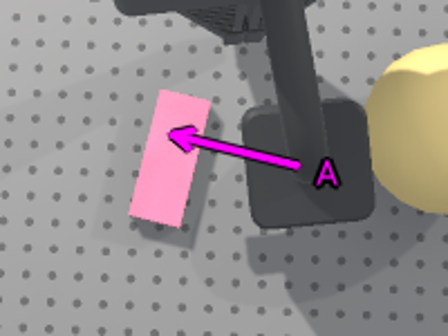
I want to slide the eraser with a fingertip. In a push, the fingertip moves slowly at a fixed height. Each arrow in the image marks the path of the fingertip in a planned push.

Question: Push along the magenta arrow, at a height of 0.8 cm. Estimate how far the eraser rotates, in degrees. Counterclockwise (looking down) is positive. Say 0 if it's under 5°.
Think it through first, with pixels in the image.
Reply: The push goes from [296, 165] to [173, 135].
In the image, it goes mostly left.
The center of mass is at [170, 159].
The push's line passes above the center of mass.
Pushing left, above the center of mass, turns it counterclockwise.
Answer: 37
